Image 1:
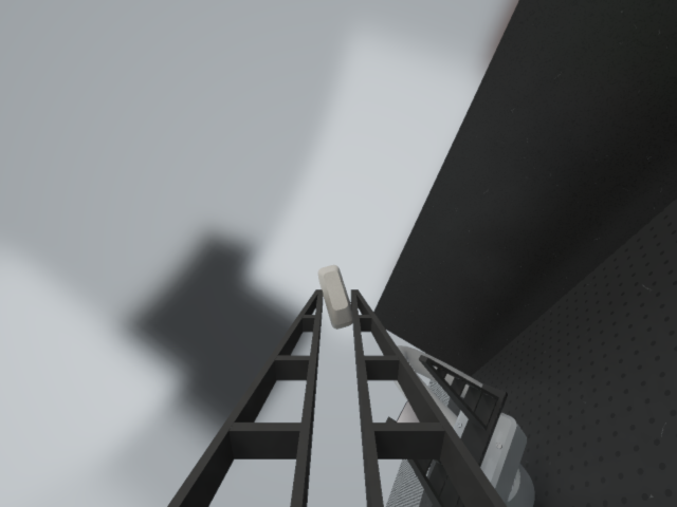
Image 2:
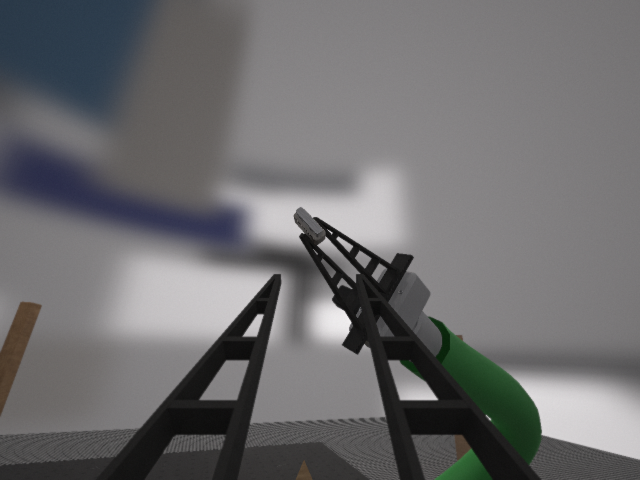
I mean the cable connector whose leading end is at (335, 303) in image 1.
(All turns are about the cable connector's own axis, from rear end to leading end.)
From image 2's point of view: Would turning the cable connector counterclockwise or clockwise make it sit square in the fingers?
counterclockwise
